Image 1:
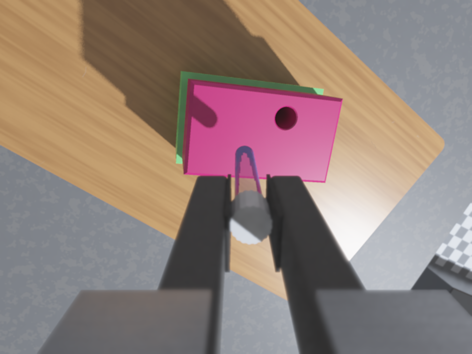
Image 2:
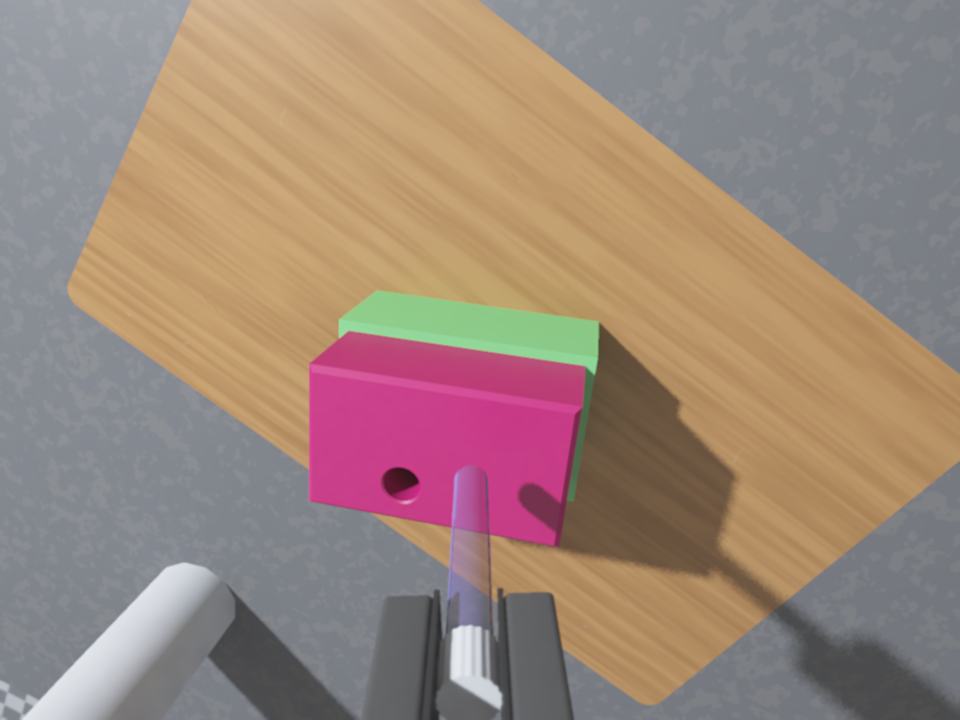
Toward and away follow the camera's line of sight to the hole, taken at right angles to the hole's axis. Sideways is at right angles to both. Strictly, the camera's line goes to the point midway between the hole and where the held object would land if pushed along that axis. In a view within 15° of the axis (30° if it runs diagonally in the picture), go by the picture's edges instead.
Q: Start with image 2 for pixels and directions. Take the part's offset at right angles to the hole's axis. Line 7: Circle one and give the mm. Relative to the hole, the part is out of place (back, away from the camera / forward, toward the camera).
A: Forward, toward the camera, 26.2 mm

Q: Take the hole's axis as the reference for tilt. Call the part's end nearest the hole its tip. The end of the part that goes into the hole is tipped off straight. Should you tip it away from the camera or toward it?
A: toward

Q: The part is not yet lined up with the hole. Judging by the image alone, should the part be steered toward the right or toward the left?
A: Toward the left

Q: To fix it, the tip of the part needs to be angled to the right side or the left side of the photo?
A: It needs to be angled to the right side.

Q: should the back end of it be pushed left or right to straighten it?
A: left

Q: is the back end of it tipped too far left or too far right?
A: right
